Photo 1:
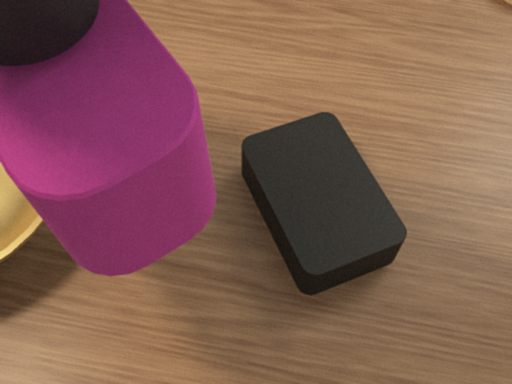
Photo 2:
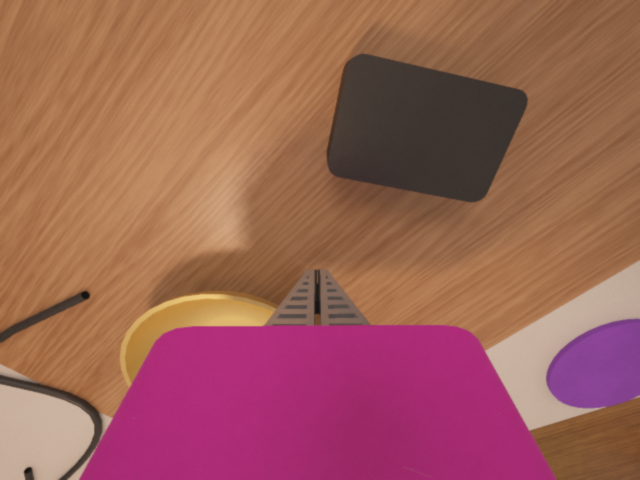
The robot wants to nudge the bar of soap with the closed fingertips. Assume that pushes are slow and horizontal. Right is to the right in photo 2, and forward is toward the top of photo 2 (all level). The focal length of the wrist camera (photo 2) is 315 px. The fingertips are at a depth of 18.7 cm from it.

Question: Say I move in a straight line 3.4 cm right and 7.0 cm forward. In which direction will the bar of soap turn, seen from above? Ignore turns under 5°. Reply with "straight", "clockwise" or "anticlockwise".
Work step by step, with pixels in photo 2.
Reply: The push goes from (317, 276) to (385, 156).
In photo 2, it goes mostly up.
The center of mass is at (416, 131).
The push's line passes left of the center of mass.
Pushing up, left of the center of mass, turns it clockwise.
Answer: clockwise
